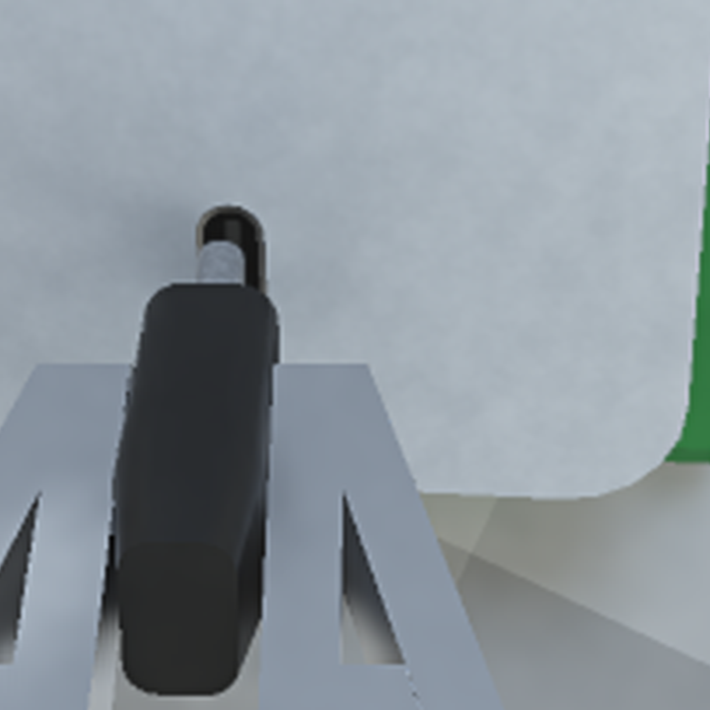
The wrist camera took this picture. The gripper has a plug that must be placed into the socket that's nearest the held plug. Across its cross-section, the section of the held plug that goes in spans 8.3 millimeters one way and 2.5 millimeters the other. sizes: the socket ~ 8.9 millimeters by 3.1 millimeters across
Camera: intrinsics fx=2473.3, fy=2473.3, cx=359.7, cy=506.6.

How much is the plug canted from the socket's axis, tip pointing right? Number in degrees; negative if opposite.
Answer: -3

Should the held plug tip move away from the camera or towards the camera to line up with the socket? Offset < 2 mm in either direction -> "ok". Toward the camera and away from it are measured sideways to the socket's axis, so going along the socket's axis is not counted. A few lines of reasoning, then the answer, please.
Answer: Tip at [222, 306], socket at [232, 279]
Gap along the axis ≈ 3.8 mm
Pushed straight in, it lands at [232, 269]
Its miss has a component of 9.9 px towards the camera
Scale that way ≈ 14.93 px/mm
Offset = 9.9 / 14.93 = 0.7 mm
Answer: ok

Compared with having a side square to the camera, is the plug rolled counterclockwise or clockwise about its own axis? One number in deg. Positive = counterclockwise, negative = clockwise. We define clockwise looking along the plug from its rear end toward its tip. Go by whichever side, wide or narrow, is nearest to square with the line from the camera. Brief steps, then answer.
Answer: Across its tip, its midline runs from [199, 306] to [245, 306]
Square to the camera, that would run from [200, 303] to [245, 309]
So it's rolled about 8° counterclockwise
Answer: 8

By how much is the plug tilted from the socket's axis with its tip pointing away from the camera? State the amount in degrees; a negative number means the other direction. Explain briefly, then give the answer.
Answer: Tip at [222, 306]
20 mm back along its center line: [194, 506]
If it were straight, that would be at [162, 532]
The difference has a component of 31.5 px towards the camera
At about 16.07 px/mm, that's 31.5 / 16.07 = 2.0 mm
Its rear end leans asin(2.0 / 20) = 6° that way, so its tip points away from the camera
Answer: 6

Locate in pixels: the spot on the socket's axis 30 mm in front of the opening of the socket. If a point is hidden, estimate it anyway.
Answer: [141, 626]
